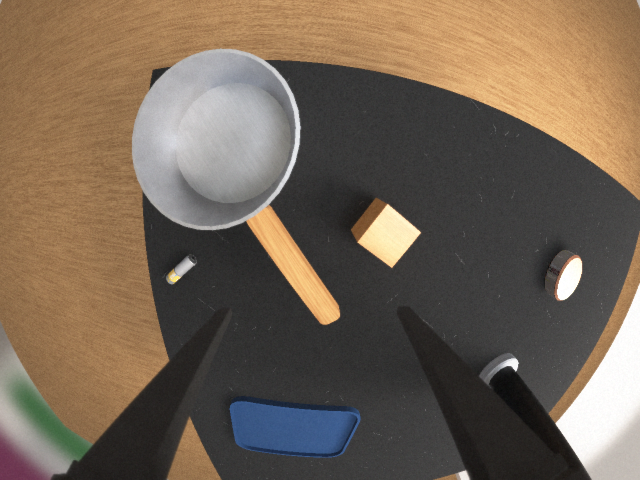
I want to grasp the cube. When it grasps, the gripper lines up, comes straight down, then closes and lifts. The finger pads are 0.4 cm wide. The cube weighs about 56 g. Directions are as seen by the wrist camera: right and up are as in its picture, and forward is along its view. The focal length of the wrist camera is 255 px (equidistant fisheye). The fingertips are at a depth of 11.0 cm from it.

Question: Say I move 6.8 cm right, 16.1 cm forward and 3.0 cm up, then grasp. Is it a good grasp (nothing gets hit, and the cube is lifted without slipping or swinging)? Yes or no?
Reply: No
